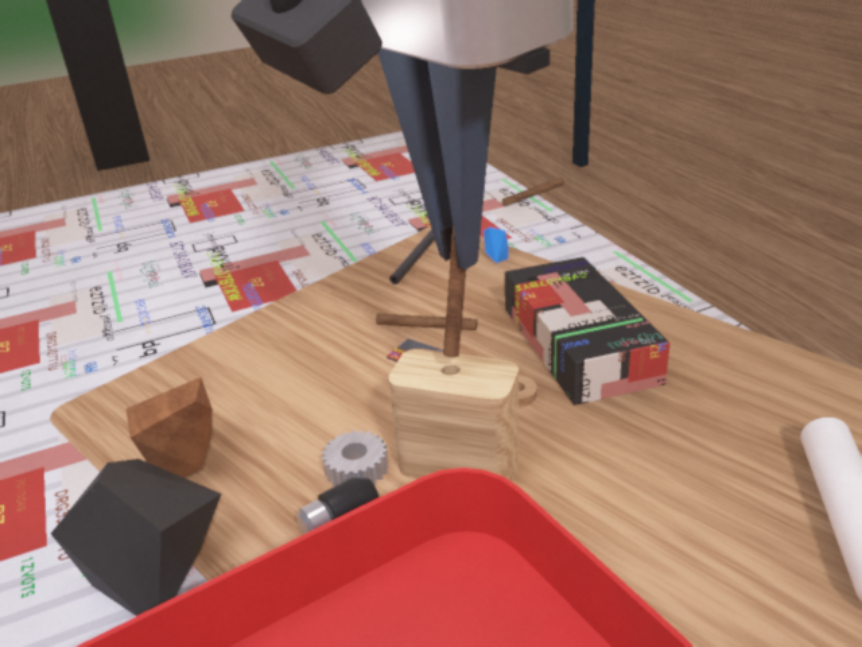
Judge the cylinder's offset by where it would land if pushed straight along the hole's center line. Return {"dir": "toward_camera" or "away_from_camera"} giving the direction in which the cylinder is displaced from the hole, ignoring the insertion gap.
{"dir": "toward_camera"}
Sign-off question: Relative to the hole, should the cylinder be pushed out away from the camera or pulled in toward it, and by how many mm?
Out away from the camera, 3.7 mm
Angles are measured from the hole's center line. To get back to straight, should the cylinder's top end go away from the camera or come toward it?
Toward
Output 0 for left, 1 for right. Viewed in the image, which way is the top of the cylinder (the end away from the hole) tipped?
1
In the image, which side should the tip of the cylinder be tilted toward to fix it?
Right
